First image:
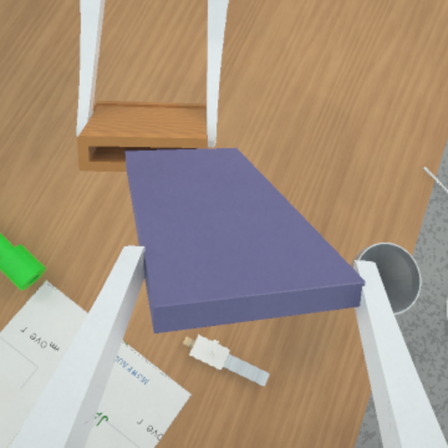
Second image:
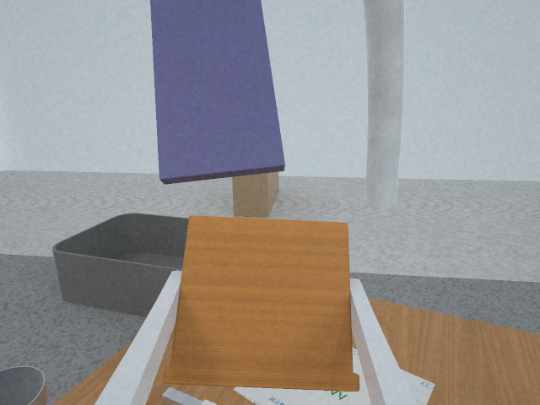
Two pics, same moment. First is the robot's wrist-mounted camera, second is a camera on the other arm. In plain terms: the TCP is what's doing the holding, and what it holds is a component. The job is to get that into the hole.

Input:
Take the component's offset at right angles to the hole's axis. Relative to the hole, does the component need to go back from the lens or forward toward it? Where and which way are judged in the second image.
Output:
Back from the lens, 4 mm.

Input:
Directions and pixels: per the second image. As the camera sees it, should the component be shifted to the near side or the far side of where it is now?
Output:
the far side

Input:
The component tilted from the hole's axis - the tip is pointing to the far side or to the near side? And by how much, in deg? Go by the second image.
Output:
far side, 5°

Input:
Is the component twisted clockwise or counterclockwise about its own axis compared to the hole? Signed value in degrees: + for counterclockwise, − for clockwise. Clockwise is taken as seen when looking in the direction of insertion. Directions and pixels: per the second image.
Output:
0

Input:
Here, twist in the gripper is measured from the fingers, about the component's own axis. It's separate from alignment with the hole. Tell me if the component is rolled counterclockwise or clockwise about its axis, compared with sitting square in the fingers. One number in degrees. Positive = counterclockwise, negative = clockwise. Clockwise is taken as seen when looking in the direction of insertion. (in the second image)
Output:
1

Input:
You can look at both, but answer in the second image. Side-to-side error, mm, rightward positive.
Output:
-15 mm

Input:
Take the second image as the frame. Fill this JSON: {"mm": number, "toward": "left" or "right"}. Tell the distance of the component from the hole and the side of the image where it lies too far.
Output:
{"mm": 15, "toward": "left"}

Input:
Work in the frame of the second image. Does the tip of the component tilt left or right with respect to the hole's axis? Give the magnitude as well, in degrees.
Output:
right, 10°

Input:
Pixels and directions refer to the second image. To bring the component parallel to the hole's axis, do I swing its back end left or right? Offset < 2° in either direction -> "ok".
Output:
right
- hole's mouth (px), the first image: (143, 154)
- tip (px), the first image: (182, 156)
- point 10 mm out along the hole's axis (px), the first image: (141, 164)
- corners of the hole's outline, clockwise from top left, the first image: (88, 145), (197, 148), (197, 163), (89, 161)
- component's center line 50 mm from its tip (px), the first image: (211, 208)
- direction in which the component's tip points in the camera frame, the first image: [-0.29, -0.25, 0.92]
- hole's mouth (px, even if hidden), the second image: (268, 225)
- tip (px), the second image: (223, 175)
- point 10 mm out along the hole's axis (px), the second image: (269, 195)
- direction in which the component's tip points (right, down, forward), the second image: [0.13, 0.96, -0.25]
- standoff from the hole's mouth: 14 mm
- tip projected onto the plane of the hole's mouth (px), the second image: (219, 218)
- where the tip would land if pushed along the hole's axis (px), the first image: (183, 142)
